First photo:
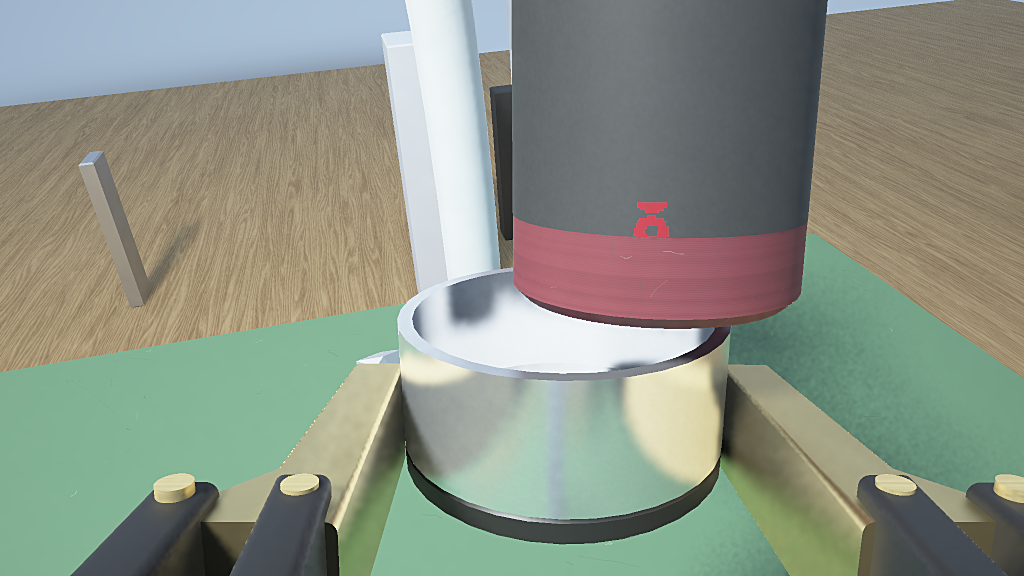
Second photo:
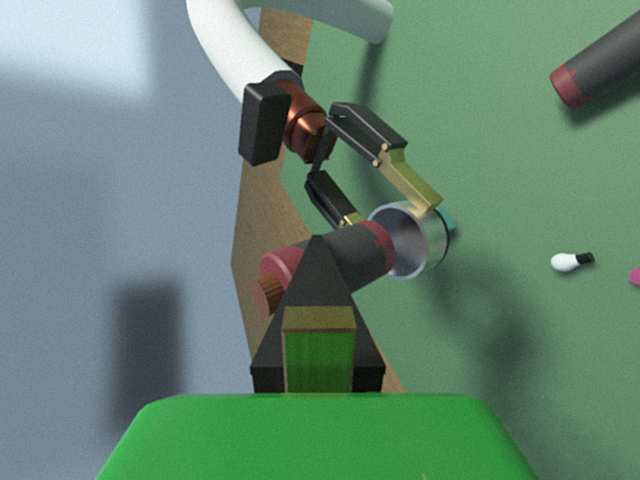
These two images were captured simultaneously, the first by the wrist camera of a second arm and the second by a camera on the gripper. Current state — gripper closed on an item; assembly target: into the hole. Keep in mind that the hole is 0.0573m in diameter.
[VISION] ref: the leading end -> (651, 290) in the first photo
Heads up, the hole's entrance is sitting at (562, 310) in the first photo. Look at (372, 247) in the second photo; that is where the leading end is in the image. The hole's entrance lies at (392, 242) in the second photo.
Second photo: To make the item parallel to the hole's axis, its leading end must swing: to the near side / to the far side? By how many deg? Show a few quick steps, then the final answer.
Leading end at (372, 247)
50 mm back along its center line: (328, 267)
If it were straight, that would be at (325, 263)
The difference has a component of 0.7 px to the near side
At about 0.74 px/mm, that's 0.7 / 0.74 = 0.9 mm
Its rear end leans asin(0.9 / 50) = 1° that way, so its leading end points to the far side
Final answer: 1° to the near side
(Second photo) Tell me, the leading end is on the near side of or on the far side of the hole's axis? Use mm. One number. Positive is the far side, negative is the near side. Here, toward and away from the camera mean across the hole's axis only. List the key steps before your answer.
The second photo: leading end at (372, 247), hole at (392, 242)
The first photo: leading end at (651, 290), hole at (562, 310)
Let g be the gap along the axis, d the offset away from the second photo's camera, and s the offset downward in the second photo
s ≈ -1.3 mm
In the second photo it looks 17.3 mm out along the axis: 0.66 g + 0.75 d = 17.3
In the first photo it looks 3.7 mm out along the axis: 0.94 g - 0.11 d + 0.32 s = 3.7
Solving: g = 6.4 mm, d = 17.4 mm
Final answer: +17.4
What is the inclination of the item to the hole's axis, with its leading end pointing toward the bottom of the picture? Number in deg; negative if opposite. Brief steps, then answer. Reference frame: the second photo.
Leading end at (372, 247)
50 mm back along its center line: (328, 267)
If it were straight, that would be at (325, 263)
The difference has a component of 4.5 px toward the bottom of the picture
At about 1.35 px/mm, that's 4.5 / 1.35 = 3.3 mm
Its rear end leans asin(3.3 / 50) = 4° that way, so its leading end points toward the top of the picture
Final answer: -4
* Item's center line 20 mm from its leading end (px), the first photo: (656, 178)
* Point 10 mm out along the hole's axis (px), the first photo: (562, 260)
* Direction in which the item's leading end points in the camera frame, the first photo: [0.00, 0.97, 0.23]
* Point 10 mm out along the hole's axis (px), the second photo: (384, 245)
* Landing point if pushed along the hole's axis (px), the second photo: (377, 246)
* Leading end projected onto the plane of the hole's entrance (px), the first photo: (650, 324)
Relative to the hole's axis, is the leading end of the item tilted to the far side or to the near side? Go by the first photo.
Near side
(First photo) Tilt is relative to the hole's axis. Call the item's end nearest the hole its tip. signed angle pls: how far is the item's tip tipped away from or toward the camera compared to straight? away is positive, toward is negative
-4°
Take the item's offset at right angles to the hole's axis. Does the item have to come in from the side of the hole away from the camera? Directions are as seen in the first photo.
No
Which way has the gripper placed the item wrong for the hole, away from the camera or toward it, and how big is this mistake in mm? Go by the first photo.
Toward the camera, 6.0 mm.
